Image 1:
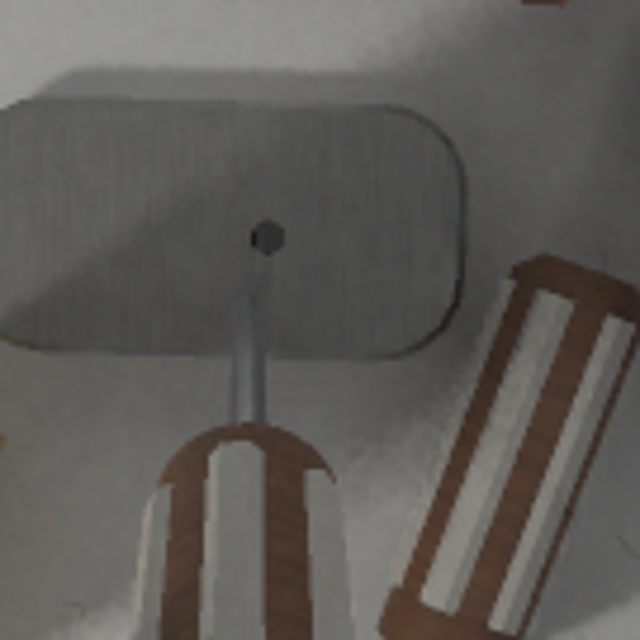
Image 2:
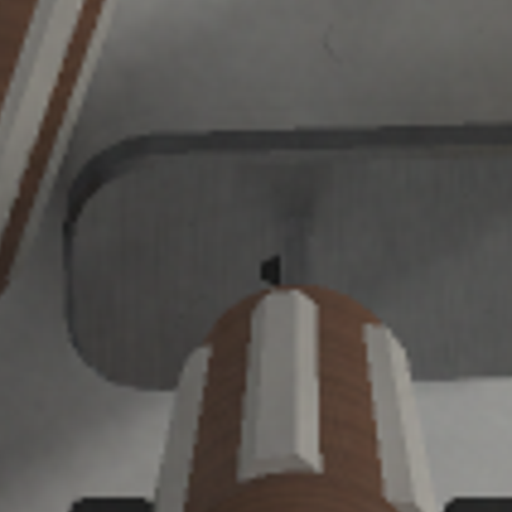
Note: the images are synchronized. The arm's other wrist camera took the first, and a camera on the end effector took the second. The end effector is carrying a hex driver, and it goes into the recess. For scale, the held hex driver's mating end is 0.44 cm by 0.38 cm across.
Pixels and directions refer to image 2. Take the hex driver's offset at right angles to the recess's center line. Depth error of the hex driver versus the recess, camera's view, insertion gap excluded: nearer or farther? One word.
nearer
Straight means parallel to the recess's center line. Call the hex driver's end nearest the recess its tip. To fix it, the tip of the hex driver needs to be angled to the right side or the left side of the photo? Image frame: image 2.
It needs to be angled to the left side.
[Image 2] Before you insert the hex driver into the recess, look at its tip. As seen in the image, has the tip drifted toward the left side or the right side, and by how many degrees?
The right side, 2 degrees
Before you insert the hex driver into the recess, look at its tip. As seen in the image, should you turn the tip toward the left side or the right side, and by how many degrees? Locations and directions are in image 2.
The left side, 2 degrees
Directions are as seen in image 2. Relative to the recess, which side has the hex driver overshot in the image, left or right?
Right
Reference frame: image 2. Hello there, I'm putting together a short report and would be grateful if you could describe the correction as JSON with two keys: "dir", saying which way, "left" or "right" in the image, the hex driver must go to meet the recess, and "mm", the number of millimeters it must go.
{"dir": "left", "mm": 3}
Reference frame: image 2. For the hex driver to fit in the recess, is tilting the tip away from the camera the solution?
No
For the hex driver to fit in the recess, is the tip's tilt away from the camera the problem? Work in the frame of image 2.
Yes
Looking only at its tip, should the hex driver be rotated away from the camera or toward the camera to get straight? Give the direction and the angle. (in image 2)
Toward the camera, 21°
